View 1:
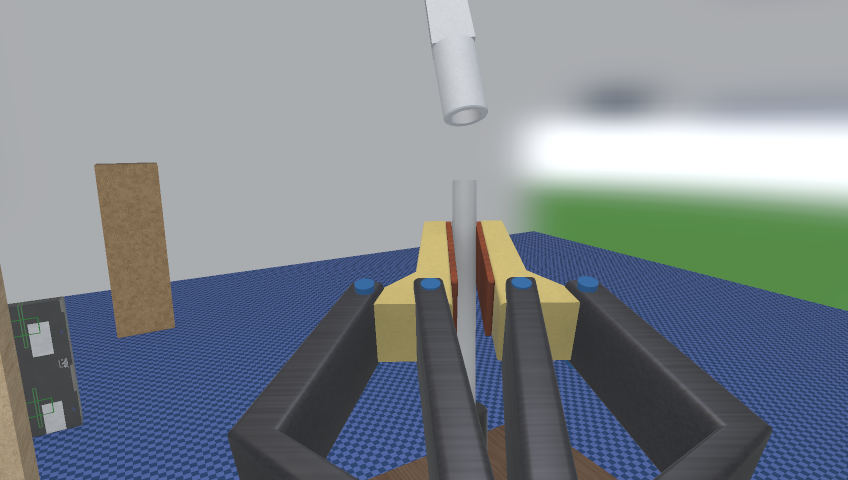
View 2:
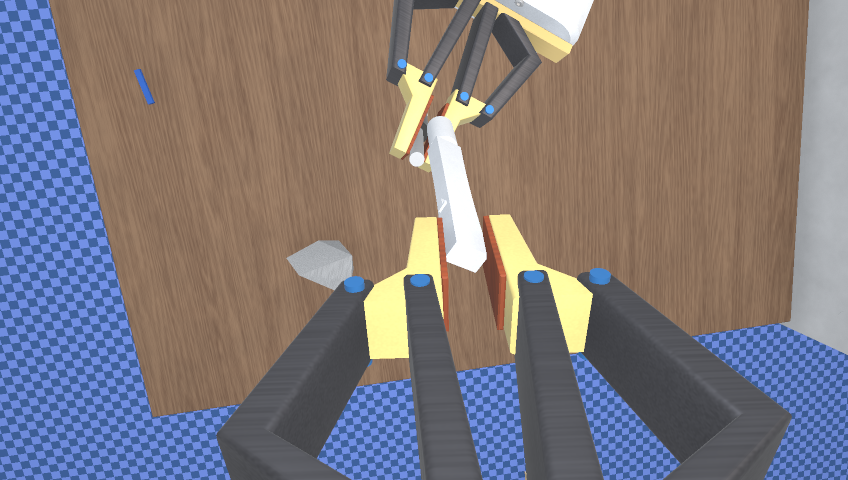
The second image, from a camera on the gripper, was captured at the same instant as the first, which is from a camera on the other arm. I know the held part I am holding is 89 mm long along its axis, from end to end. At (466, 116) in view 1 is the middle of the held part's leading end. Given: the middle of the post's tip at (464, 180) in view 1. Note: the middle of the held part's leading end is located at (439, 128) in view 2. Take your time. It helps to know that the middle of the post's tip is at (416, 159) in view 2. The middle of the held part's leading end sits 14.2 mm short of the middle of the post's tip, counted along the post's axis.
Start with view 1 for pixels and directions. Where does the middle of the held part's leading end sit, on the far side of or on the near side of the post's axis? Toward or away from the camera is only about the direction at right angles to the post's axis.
near side
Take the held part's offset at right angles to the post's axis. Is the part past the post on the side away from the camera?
No
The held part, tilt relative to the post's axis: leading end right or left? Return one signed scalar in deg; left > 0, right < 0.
-10
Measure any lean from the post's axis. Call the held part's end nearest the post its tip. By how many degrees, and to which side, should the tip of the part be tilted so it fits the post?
10° to the left
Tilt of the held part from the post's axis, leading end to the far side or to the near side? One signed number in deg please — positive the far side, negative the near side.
-11
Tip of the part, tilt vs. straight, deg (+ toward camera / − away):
11°
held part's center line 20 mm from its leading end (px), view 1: (453, 47)
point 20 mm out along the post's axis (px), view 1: (464, 114)
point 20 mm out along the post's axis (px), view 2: (416, 170)
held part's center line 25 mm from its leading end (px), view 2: (445, 154)
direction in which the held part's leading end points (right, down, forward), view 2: [-0.06, -0.60, 0.80]
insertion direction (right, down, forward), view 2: [-0.01, -0.38, 0.92]
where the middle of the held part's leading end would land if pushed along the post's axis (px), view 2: (438, 122)
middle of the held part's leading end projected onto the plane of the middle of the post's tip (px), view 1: (465, 172)
